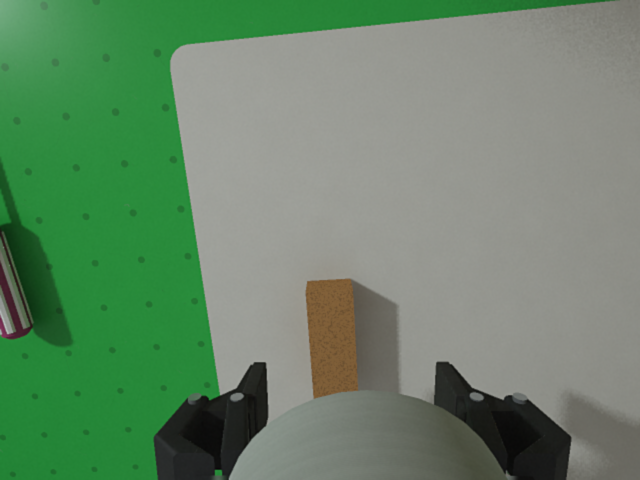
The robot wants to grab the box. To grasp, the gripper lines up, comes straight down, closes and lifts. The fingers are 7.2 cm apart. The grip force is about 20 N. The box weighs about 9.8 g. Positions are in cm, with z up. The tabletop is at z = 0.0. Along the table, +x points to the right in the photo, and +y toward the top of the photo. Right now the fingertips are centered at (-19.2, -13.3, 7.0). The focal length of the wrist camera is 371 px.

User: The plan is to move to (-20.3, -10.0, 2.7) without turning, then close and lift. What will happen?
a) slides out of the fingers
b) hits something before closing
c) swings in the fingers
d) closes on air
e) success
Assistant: d

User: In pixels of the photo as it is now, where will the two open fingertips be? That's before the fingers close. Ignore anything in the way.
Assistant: (256, 286) and (392, 285)

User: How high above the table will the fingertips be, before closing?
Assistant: 2.7 cm

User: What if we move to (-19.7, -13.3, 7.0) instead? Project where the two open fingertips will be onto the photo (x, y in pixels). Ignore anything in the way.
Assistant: (255, 389) and (422, 389)

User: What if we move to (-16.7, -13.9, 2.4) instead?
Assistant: (324, 352) and (454, 351)
